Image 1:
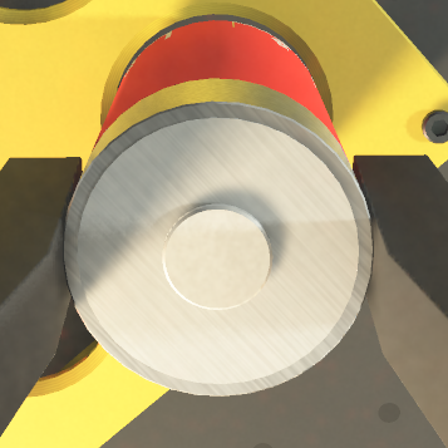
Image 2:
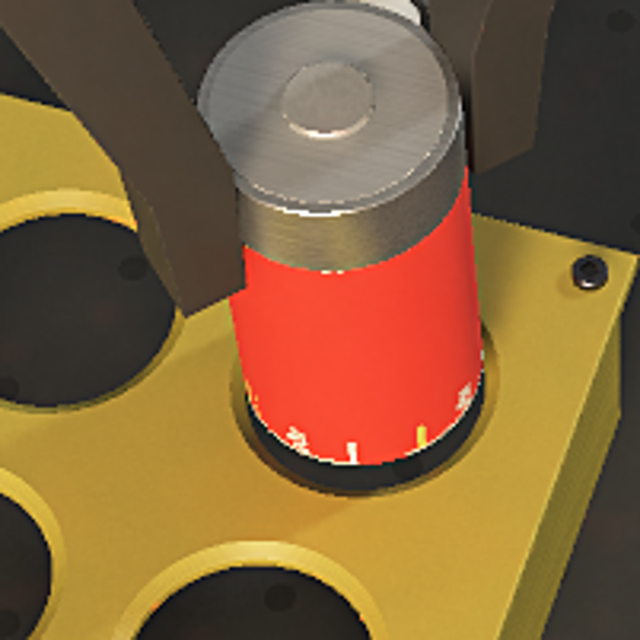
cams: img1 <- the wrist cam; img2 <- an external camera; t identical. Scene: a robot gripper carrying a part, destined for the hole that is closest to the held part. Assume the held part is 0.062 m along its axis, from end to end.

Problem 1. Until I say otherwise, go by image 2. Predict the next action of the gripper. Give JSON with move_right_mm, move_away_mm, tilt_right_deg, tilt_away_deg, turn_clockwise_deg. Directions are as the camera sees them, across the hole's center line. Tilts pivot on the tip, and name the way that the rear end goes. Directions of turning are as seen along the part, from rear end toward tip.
{"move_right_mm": -0.1, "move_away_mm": -0.2, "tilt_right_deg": 0, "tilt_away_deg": 0, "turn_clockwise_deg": 0}
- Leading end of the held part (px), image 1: (217, 124)
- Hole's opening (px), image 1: (216, 119)
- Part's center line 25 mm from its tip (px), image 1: (217, 166)
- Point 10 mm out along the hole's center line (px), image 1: (216, 133)
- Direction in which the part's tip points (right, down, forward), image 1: [0.03, -0.26, 0.97]
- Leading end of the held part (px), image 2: (363, 362)
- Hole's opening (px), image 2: (365, 380)
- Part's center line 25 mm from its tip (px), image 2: (349, 263)
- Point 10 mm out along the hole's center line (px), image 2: (360, 342)
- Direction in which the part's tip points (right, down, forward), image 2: [-0.01, 0.57, 0.82]
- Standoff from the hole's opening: 4.4 mm
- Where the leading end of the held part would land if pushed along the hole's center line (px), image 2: (365, 379)
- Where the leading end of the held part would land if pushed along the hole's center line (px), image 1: (217, 118)
